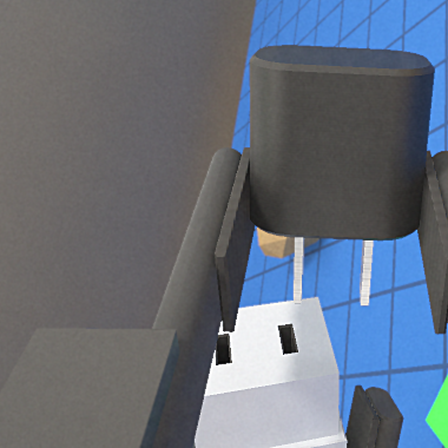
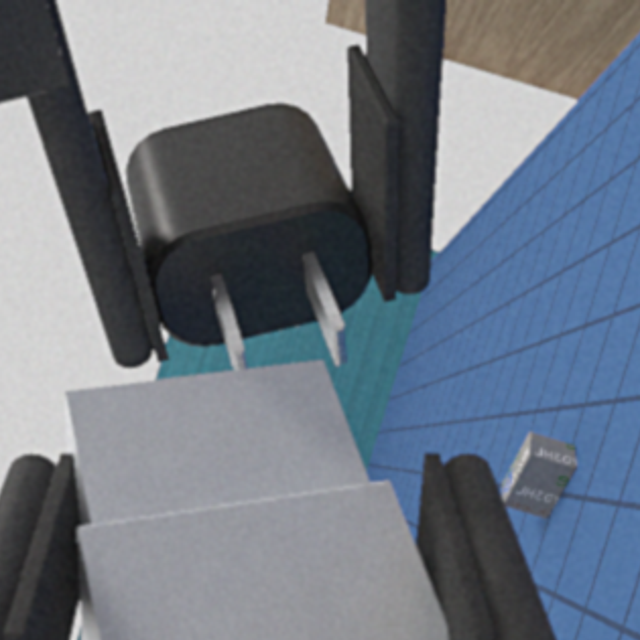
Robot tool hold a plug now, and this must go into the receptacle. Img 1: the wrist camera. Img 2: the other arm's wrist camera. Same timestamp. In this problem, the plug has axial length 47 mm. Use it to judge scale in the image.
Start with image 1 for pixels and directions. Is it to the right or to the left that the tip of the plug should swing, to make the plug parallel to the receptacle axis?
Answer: Right

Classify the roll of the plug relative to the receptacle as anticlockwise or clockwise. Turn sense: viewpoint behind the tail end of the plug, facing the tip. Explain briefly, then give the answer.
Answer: Across its tip, its midline runs from (294, 295) to (367, 298)
Matched to the receptacle, that would run from (294, 299) to (366, 293)
So it's rolled about 13° clockwise
So: Clockwise

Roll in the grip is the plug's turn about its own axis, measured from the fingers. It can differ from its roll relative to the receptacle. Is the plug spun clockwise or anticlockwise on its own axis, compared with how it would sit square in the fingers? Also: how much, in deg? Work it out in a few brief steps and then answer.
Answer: Across its tip, its midline runs from (294, 295) to (367, 298)
Square in the fingers, that would run from (294, 295) to (367, 298)
So it's rolled about 0°
So: 0°

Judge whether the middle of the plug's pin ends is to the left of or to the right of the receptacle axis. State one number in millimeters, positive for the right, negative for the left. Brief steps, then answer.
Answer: Tip at (331, 296), receptacle at (255, 343)
Gap along the axis ≈ 9.4 mm
Pushed straight in, it lands at (330, 332)
Its miss has a component of 75.4 px to the right
Scale that way ≈ 5.06 px/mm
Offset = 75.4 / 5.06 = 14.9 mm
So: 14.9

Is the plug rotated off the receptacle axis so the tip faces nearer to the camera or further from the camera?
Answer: Nearer

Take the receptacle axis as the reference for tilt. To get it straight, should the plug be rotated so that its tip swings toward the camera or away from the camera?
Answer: Away from the camera

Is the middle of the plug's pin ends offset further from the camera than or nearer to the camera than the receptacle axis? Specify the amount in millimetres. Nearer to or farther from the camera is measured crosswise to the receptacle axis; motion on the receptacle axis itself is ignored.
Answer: 1.9 mm further

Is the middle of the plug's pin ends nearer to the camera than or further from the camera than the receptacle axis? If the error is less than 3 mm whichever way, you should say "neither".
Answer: neither

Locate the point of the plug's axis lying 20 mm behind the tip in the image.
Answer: (335, 201)

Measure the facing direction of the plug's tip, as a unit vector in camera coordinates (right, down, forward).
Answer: [-0.05, 0.94, 0.34]

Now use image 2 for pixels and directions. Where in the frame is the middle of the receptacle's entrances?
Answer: (190, 433)

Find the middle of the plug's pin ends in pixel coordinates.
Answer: (291, 359)

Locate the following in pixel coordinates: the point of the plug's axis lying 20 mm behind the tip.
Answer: (259, 268)

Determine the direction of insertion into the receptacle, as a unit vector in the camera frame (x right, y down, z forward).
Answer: [0.25, 0.81, -0.53]

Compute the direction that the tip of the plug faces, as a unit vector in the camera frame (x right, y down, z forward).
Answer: [0.19, 0.71, -0.68]

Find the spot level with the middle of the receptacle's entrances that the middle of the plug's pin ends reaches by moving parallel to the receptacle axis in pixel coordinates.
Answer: (312, 417)

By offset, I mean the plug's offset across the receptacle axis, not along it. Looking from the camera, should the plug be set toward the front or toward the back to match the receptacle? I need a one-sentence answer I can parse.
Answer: It should be set toward the front.

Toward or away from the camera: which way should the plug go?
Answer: Toward the camera
